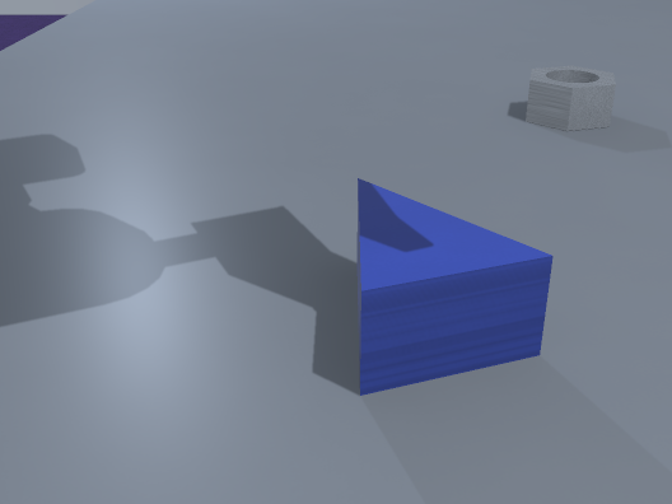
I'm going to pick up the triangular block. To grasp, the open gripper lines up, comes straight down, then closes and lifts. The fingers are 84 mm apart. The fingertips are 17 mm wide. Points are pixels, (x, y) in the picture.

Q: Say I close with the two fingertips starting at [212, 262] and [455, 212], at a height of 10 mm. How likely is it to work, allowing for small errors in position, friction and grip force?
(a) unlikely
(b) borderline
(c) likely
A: c
